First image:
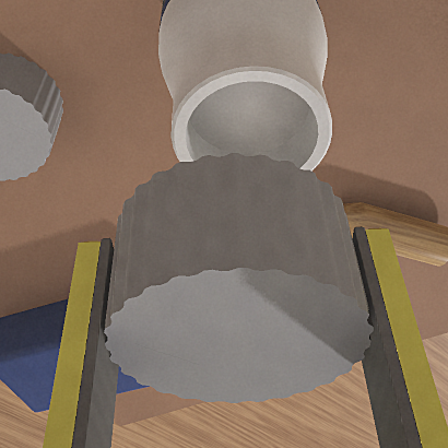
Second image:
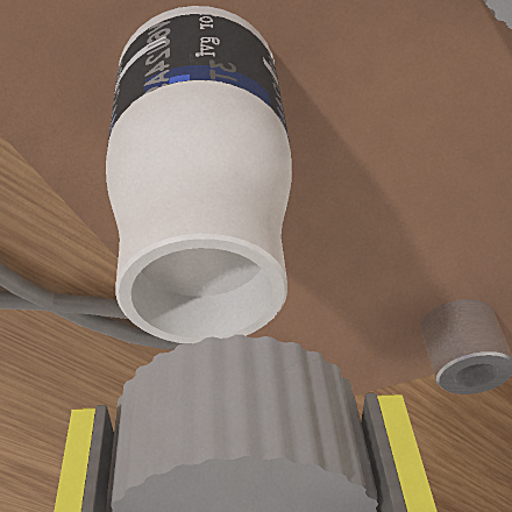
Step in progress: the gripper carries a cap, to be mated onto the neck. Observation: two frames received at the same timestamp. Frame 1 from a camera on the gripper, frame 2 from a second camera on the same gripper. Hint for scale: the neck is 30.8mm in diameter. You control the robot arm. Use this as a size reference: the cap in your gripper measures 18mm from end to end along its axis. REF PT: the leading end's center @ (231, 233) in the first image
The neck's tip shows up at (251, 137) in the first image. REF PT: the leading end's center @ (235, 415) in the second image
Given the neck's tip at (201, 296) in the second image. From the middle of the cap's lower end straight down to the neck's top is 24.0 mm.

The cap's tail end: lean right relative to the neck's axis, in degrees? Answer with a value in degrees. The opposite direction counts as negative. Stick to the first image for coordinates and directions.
0
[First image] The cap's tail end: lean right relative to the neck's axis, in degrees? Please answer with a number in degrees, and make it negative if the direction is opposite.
0
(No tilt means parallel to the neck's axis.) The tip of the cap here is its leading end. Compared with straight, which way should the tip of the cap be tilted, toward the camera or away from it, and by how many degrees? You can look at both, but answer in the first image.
Away from the camera, 7°
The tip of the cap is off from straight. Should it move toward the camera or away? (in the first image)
away
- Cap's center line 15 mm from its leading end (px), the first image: (236, 321)
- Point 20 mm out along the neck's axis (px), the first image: (259, 212)
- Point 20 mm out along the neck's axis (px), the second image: (204, 395)
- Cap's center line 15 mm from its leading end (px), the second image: (240, 508)
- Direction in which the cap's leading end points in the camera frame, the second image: [0.00, -0.65, 0.76]
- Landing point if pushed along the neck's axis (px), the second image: (228, 293)
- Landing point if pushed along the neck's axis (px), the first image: (226, 139)
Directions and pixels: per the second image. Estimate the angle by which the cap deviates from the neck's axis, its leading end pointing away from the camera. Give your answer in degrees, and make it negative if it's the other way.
7
